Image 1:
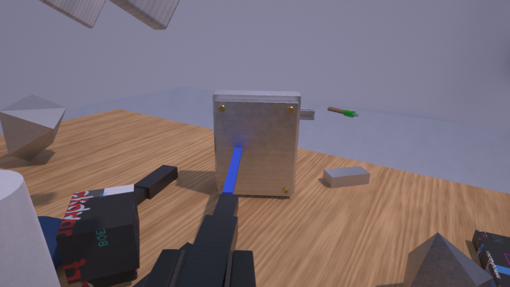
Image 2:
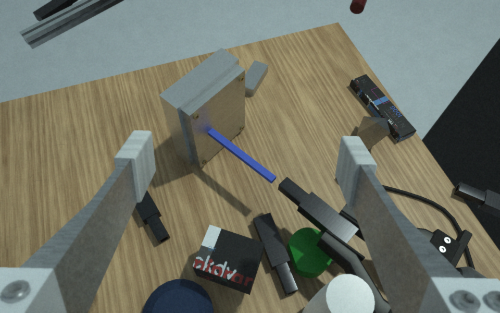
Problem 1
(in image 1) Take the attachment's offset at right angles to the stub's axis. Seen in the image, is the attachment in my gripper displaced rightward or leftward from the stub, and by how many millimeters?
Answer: Rightward, 1.9 mm
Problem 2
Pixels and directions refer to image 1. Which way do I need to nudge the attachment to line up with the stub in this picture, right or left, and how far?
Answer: Left, 1.9 mm
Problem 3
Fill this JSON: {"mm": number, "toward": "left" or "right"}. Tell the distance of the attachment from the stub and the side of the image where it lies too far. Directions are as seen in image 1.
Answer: {"mm": 1.9, "toward": "right"}
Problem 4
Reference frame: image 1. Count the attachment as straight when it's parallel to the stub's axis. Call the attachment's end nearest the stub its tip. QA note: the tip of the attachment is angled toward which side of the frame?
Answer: Right
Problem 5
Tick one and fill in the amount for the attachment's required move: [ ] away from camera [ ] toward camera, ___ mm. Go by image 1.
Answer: Away from camera, 1.1 mm
